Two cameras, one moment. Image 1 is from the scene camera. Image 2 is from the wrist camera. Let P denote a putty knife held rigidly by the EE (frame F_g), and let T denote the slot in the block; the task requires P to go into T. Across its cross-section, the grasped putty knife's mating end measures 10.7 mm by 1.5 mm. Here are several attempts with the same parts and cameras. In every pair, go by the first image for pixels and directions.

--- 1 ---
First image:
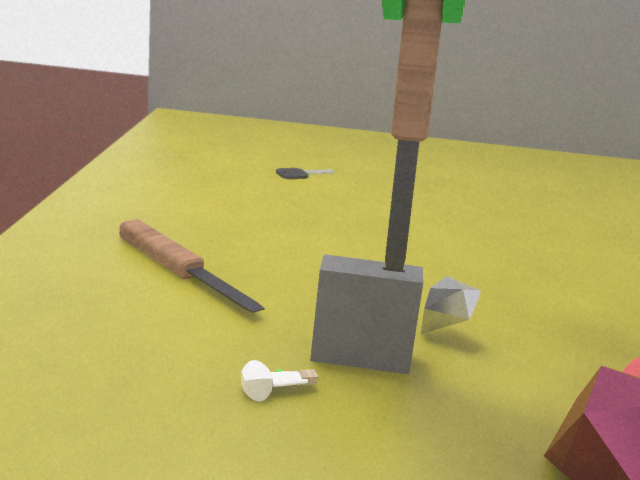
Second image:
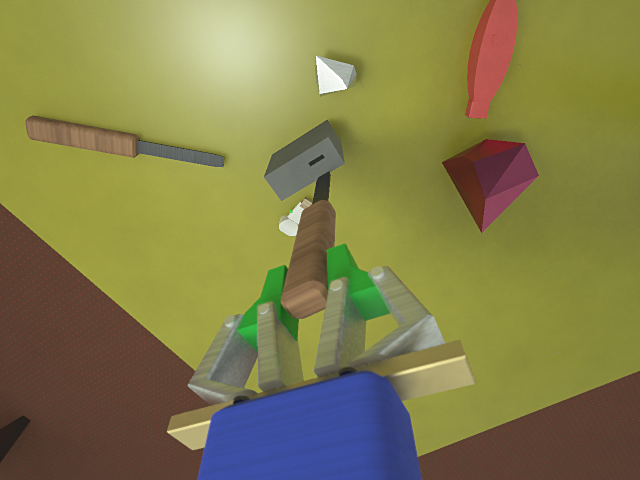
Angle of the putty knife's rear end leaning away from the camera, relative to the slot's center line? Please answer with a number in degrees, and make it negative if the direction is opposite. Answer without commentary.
3

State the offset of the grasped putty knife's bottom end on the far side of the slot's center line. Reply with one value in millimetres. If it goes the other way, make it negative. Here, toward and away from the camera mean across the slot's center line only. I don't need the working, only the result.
-11

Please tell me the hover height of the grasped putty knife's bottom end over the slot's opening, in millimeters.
4 mm

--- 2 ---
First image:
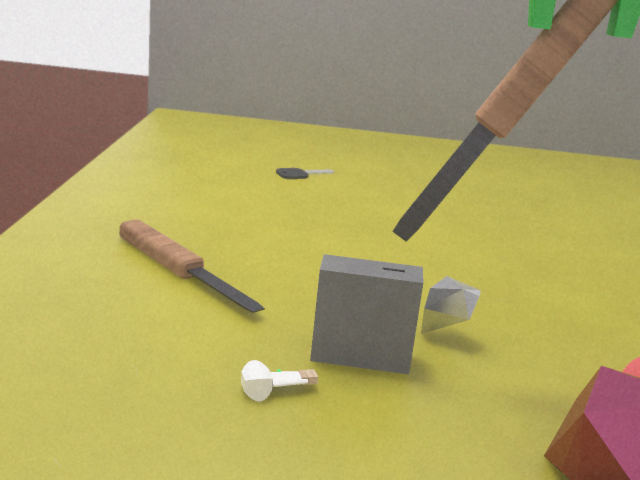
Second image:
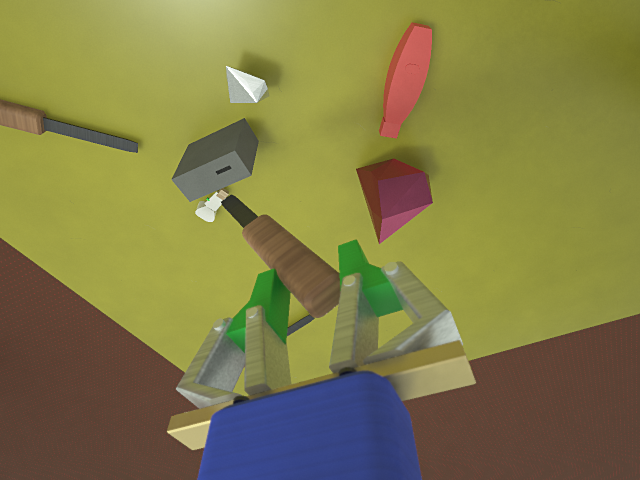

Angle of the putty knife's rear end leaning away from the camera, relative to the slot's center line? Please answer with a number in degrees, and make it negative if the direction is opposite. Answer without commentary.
7

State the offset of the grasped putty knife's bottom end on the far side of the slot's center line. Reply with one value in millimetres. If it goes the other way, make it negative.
-10

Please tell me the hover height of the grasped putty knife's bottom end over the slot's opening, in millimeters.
23 mm

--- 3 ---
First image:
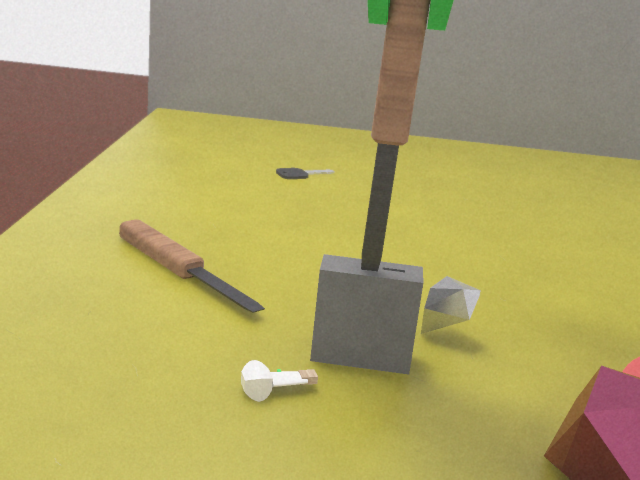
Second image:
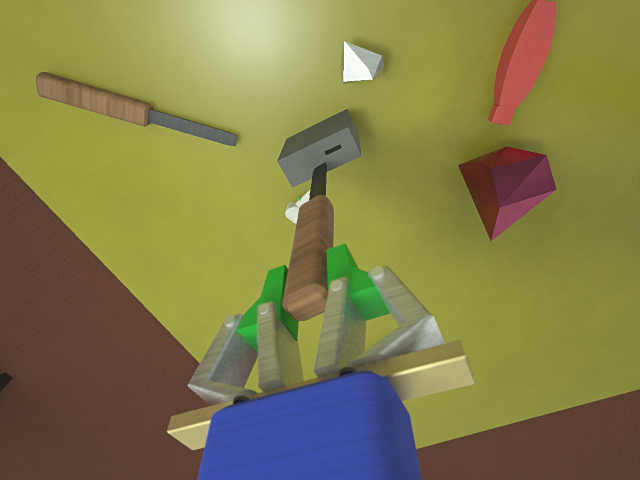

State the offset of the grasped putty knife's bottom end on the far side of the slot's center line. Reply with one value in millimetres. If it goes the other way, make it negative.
-6

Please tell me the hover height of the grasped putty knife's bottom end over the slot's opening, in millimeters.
1 mm
